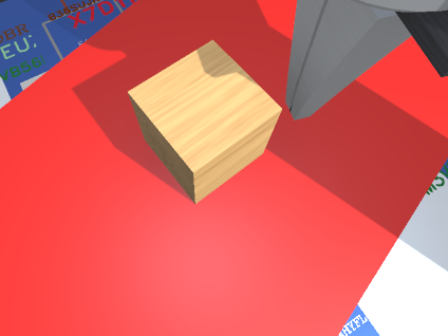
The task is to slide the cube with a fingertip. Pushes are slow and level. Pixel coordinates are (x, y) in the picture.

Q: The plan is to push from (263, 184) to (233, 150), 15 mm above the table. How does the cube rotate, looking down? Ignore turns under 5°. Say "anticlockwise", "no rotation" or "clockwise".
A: anticlockwise
